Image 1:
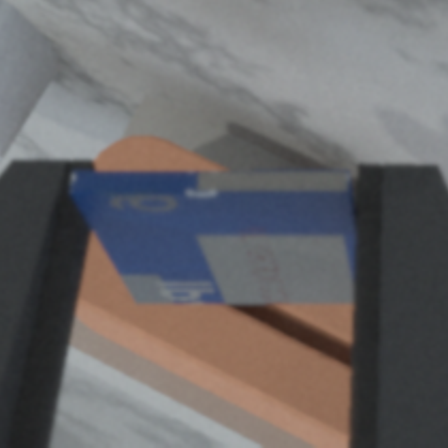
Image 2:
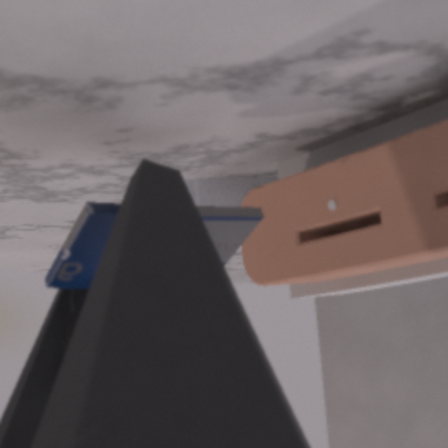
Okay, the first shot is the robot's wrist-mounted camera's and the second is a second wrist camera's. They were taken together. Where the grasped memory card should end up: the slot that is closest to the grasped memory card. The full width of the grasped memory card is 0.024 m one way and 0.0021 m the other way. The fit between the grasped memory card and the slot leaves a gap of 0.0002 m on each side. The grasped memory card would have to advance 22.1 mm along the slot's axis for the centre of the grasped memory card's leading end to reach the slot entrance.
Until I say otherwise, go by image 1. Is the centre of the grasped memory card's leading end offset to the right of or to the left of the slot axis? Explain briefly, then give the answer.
Leading end at (252, 294), slot at (302, 330)
Gap along the axis ≈ 22.1 mm
Pushed straight in, it lands at (266, 343)
Its miss has a component of 36.4 px to the left
Scale that way ≈ 8.64 px/mm
Offset = 36.4 / 8.64 = 4.2 mm
=> left
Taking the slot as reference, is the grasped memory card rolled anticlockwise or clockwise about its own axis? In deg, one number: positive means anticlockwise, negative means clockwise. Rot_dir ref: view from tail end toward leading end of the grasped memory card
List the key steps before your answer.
Across its leading end, its midline runs from (137, 294) to (368, 294)
Matched to the slot, that would run from (152, 246) to (356, 344)
So it's rolled about 25° anticlockwise
=> 25
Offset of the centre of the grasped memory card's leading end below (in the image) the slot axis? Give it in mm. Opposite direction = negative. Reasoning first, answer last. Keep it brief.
Leading end at (252, 294), slot at (302, 330)
Gap along the axis ≈ 22.1 mm
Pushed straight in, it lands at (266, 343)
Its miss has a component of 12.5 px toward the bottom of the picture
Scale that way ≈ 8.93 px/mm
Offset = 12.5 / 8.93 = 1.4 mm
=> 1.4
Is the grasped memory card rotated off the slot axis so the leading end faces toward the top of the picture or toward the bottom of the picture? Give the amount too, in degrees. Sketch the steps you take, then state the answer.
Leading end at (252, 294)
30 mm back along its center line: (212, 189)
If it were straight, that would be at (228, 206)
The difference has a component of 17.0 px toward the top of the picture
At about 11.37 px/mm, that's 17.0 / 11.37 = 1.5 mm
Its tail end leans asin(1.5 / 30) = 3° that way, so its leading end points toward the bottom of the picture
=> 3° down
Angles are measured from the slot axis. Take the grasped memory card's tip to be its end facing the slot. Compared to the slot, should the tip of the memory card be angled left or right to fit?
Left.
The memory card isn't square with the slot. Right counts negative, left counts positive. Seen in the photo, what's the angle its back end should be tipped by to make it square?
-3°
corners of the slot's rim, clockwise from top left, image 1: (215, 275), (402, 368), (393, 388), (205, 294)
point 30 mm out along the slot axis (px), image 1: (290, 259)
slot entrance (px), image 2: (335, 228)
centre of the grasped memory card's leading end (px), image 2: (233, 249)
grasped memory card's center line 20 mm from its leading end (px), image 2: (131, 249)
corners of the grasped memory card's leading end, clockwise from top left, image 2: (261, 207), (265, 217), (207, 287), (204, 277)
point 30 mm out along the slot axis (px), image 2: (204, 230)
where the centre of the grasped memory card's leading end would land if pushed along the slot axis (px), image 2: (326, 246)
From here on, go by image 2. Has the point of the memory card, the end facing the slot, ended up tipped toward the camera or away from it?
Toward the camera
